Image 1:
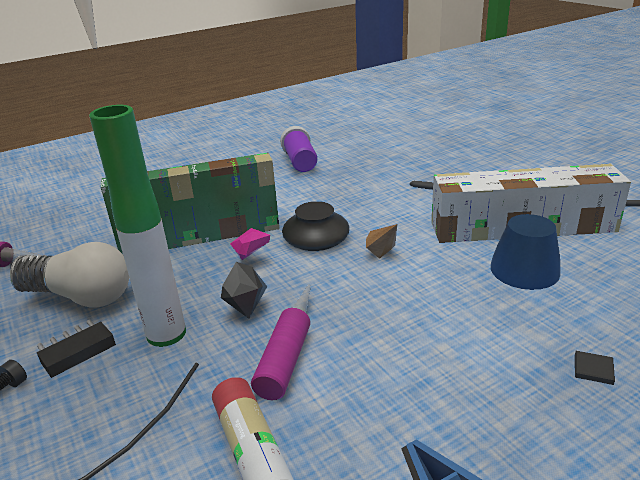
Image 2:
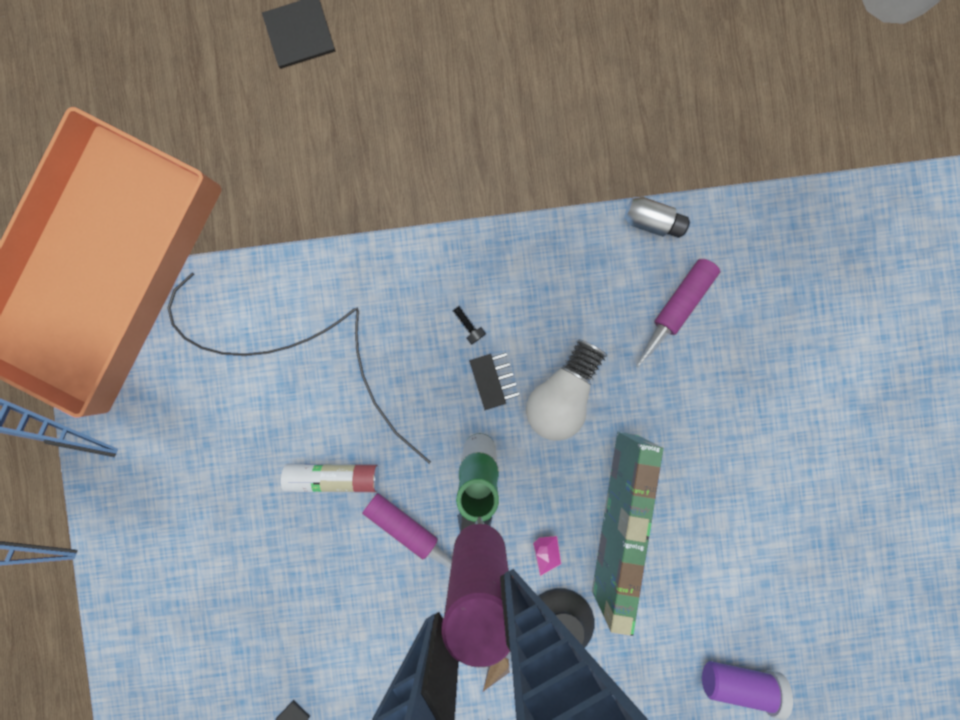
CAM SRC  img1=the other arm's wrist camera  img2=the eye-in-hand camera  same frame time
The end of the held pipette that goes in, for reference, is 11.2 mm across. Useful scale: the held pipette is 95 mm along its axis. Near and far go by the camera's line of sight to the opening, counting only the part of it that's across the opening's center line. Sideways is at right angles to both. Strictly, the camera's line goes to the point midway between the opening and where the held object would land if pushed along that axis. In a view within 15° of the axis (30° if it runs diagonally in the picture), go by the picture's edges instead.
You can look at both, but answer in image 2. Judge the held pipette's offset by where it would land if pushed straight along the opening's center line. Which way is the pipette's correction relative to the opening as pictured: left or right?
Left
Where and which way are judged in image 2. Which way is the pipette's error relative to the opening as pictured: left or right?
Right
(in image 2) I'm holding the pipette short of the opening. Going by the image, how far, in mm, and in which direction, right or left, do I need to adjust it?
1.2 mm, left
